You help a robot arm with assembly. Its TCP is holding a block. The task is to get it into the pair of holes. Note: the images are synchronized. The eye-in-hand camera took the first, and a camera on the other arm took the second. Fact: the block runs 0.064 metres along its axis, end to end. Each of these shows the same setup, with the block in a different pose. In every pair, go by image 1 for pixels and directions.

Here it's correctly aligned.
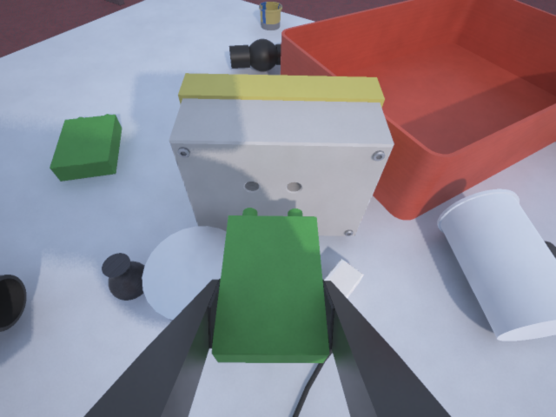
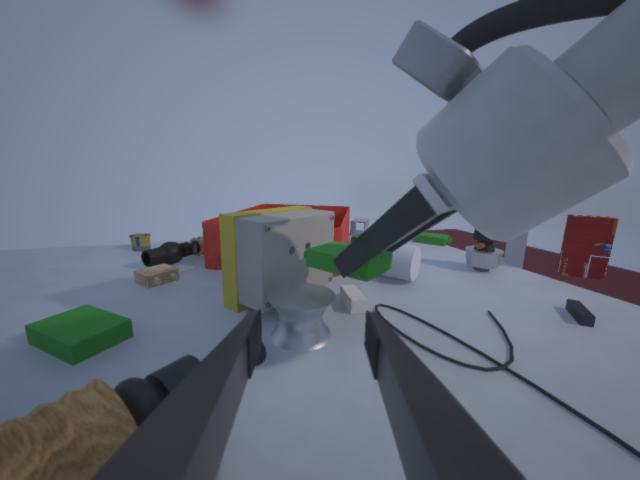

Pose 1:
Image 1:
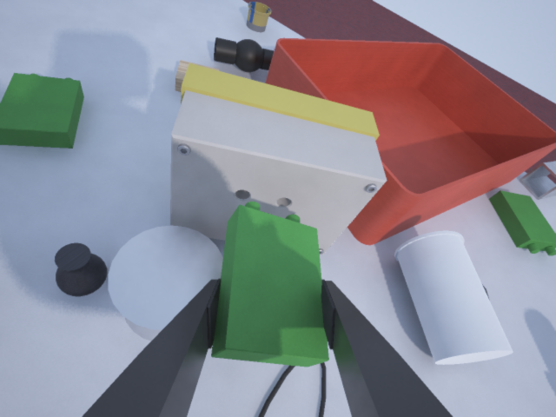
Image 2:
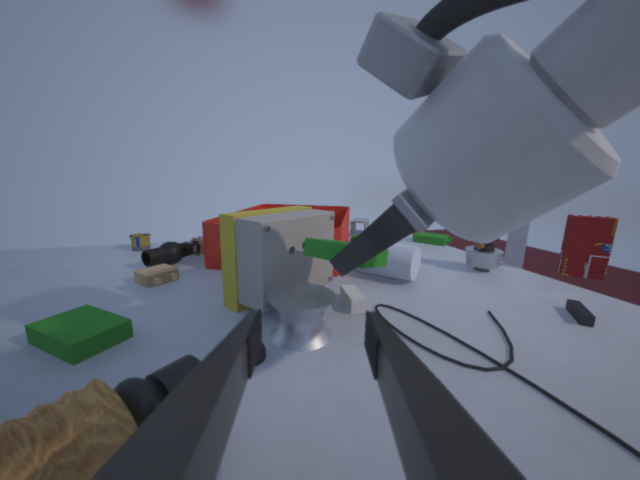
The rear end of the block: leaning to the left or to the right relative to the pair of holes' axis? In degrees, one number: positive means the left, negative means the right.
0
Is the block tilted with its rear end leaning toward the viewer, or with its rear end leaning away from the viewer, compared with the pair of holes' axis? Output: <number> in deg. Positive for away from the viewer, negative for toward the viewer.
0
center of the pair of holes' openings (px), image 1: x=263, y=199
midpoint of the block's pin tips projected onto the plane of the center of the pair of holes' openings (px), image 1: x=273, y=196
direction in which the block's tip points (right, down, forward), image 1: [0.00, -0.80, 0.60]

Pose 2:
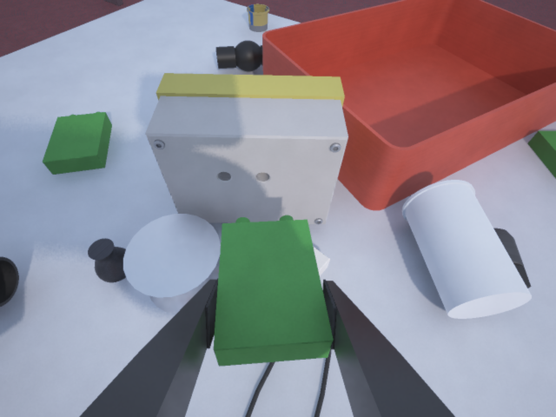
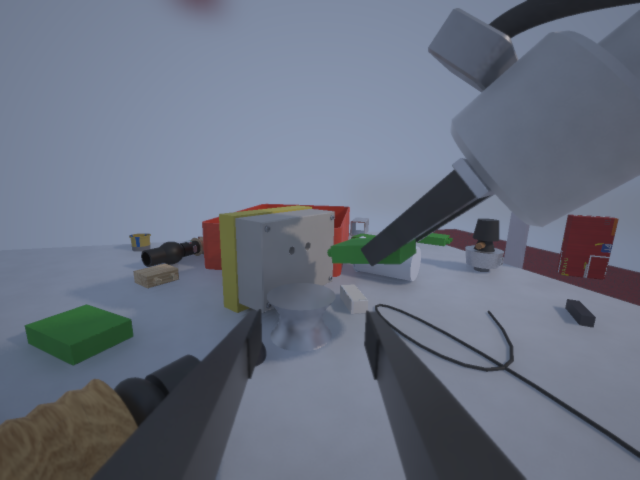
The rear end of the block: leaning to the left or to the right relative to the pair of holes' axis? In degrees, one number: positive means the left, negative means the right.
-4
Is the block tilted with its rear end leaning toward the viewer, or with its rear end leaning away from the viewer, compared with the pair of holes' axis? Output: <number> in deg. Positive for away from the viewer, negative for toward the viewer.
-10
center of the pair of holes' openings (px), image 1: x=243, y=177
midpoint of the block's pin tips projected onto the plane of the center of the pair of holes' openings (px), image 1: x=266, y=176
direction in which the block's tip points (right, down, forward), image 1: [-0.08, -0.69, 0.72]

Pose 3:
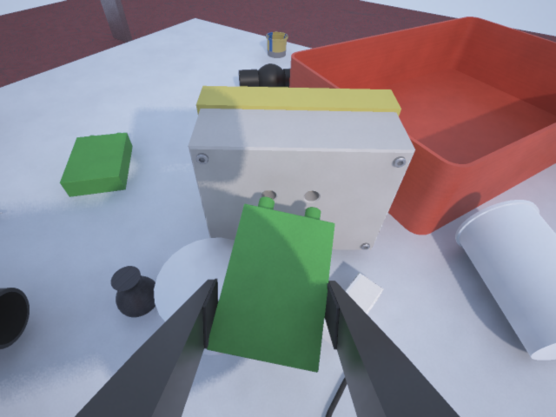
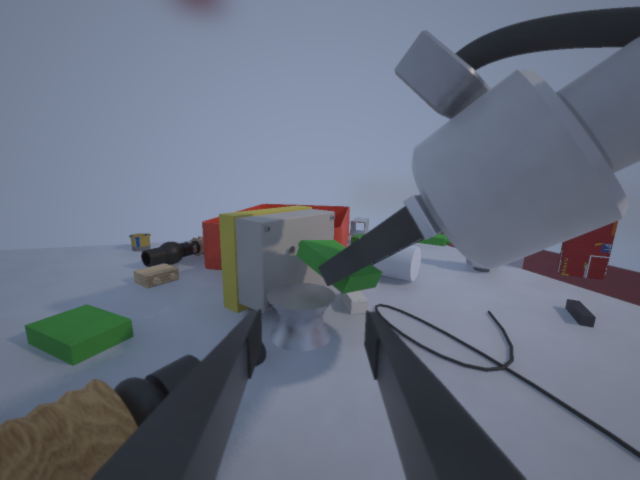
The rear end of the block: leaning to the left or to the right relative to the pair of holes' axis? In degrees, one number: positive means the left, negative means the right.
12
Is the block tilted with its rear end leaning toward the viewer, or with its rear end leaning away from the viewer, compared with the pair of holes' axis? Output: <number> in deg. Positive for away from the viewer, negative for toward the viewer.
16
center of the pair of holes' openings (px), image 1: x=290, y=196
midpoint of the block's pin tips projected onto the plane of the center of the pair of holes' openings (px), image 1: x=289, y=186
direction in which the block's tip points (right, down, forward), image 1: [0.18, -0.88, 0.43]
